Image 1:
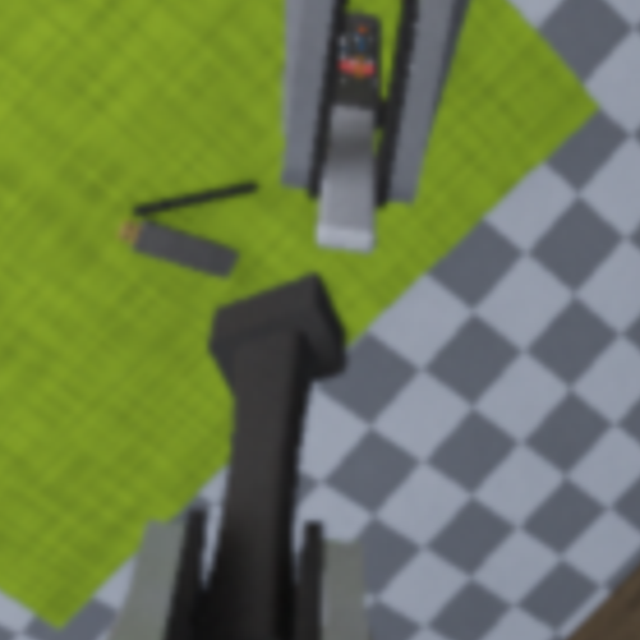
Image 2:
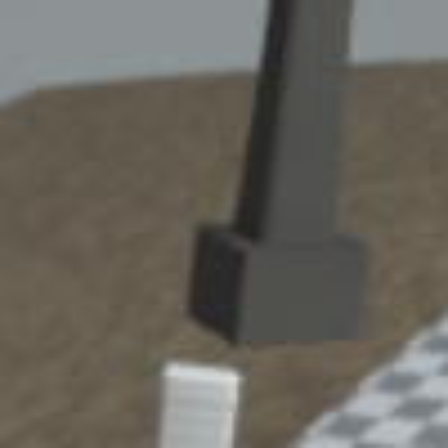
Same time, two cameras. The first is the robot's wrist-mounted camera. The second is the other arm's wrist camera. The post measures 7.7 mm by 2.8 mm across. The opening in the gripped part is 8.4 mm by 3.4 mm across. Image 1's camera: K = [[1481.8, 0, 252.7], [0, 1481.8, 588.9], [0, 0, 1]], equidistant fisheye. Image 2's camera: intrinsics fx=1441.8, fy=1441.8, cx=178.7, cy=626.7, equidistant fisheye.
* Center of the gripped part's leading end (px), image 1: (280, 321)
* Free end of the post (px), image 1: (346, 241)
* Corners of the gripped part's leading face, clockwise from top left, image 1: (211, 308), (318, 269), (349, 335), (244, 372)
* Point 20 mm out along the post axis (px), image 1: (343, 304)
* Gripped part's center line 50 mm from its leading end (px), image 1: (256, 535)
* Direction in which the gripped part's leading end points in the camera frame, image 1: [0.07, -0.62, 0.78]
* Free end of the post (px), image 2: (200, 369)
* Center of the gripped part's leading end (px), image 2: (273, 327)
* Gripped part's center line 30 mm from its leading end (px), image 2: (305, 52)
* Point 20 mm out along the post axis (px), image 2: (221, 176)
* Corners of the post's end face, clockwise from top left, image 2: (167, 363), (234, 370), (233, 376), (166, 369)
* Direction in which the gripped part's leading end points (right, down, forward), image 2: [-0.09, 0.86, 0.50]
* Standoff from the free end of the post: 0.7 mm
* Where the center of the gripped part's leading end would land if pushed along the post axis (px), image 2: (272, 333)
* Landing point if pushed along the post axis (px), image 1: (281, 319)
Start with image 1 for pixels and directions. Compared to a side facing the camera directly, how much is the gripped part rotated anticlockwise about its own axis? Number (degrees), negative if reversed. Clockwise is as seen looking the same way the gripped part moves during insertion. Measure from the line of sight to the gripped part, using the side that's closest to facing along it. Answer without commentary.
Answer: 29
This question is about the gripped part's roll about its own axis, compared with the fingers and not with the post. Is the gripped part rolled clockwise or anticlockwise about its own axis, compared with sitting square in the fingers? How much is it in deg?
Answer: Anticlockwise, 29°
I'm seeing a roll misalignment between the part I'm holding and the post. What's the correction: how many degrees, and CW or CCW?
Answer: 31° CW
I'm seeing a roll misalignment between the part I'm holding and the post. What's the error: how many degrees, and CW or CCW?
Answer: 31° CCW
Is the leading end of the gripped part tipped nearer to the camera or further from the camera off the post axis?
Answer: Nearer
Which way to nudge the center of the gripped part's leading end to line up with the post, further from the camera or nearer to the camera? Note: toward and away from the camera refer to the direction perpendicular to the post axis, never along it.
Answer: Nearer
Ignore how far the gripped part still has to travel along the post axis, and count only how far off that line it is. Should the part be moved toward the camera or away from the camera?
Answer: toward the camera
